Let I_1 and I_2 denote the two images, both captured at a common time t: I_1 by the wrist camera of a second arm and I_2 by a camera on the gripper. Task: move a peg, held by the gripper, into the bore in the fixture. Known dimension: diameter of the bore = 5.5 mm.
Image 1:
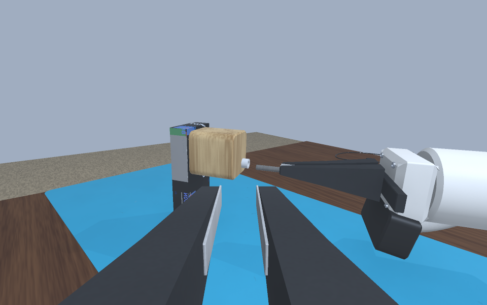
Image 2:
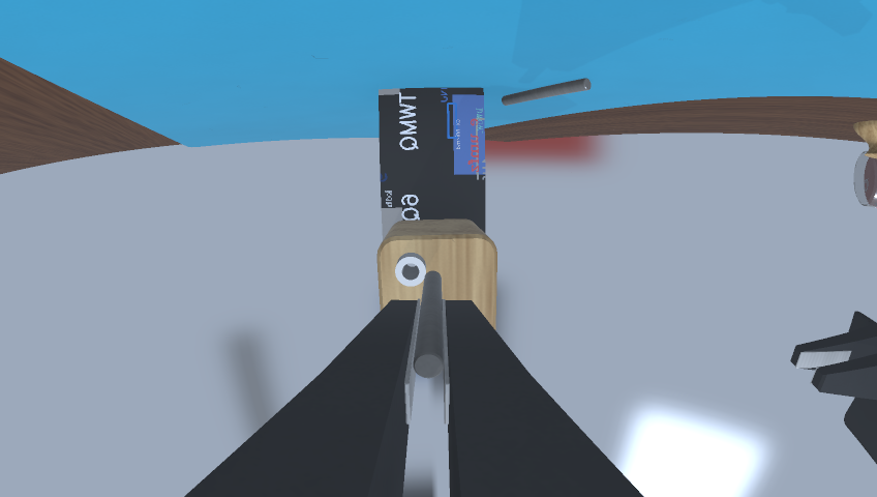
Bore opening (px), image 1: (248, 163)
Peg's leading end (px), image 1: (256, 167)
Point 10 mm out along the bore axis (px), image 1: (258, 164)
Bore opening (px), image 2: (410, 271)
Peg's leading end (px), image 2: (432, 278)
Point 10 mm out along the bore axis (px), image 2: (409, 280)
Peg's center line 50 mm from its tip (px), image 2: (428, 363)
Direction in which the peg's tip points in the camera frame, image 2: [0.00, -0.20, 0.98]
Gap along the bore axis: 10.0 mm
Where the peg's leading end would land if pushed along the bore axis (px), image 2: (432, 270)
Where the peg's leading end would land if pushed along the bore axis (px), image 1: (246, 165)
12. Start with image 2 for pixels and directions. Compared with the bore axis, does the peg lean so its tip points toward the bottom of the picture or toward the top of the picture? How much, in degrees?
0°
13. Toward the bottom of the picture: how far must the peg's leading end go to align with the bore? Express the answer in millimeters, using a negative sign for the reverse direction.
+0.5
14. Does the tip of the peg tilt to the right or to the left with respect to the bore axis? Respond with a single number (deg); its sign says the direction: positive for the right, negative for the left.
+2
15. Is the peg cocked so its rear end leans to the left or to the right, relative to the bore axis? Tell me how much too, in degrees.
Left, 2°
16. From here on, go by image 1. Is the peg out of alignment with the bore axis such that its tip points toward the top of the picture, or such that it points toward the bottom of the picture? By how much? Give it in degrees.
Down, 1°
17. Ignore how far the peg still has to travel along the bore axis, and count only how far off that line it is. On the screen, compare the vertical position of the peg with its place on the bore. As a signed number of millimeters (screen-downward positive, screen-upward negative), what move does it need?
-2.5 mm
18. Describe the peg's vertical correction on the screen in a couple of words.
Move it up
